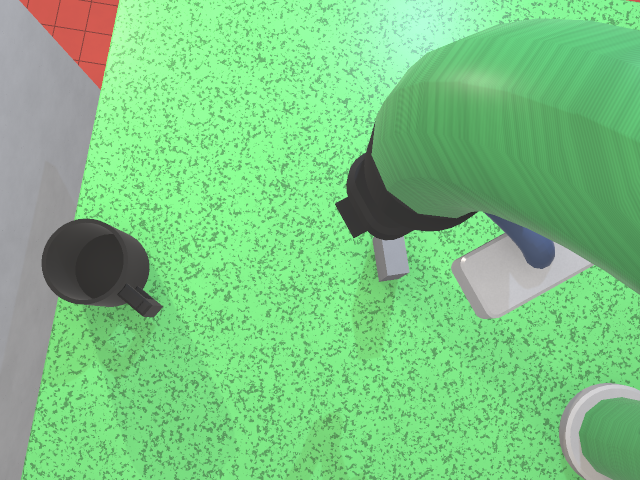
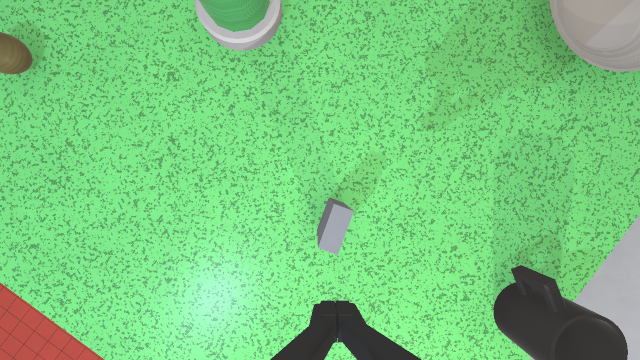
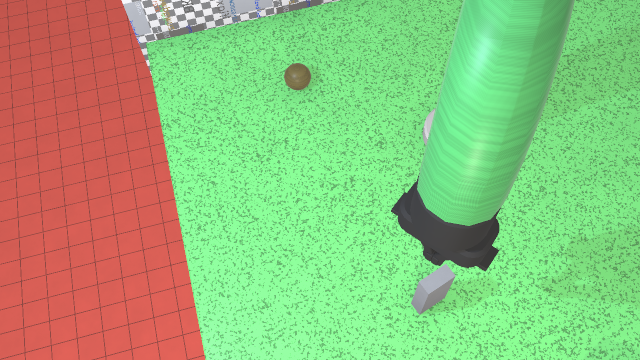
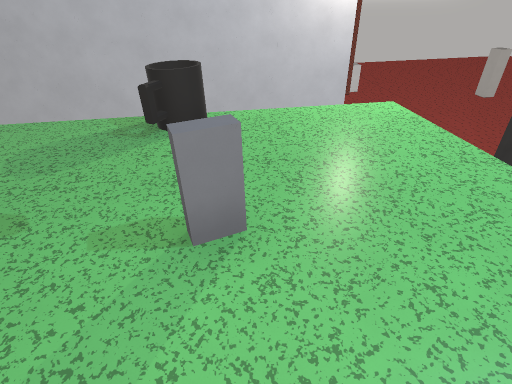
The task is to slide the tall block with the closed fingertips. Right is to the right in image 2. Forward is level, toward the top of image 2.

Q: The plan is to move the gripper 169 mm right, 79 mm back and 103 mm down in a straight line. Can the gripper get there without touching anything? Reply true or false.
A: true
